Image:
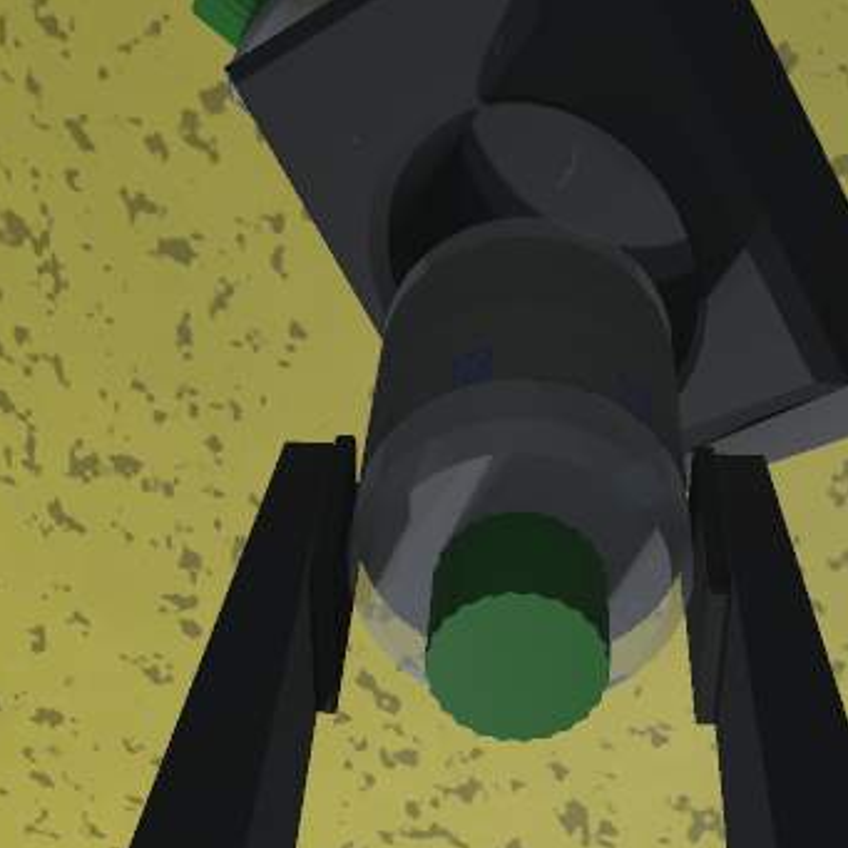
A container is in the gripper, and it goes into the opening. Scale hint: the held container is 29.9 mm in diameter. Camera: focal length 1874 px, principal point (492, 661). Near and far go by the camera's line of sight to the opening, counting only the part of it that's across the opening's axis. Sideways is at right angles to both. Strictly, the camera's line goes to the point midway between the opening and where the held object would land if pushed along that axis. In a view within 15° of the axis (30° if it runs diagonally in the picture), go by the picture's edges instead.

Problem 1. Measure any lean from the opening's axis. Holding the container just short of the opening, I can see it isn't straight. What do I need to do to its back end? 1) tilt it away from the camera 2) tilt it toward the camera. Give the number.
1
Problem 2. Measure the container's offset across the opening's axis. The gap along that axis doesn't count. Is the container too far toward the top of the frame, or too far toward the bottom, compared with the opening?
Too far toward the bottom
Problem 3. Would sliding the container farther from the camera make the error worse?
No
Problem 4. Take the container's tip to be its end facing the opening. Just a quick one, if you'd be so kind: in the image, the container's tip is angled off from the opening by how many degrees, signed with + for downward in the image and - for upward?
-18.5°
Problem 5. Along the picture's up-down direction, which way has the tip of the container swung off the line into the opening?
Upward
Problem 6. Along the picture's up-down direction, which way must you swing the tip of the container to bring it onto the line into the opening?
Downward
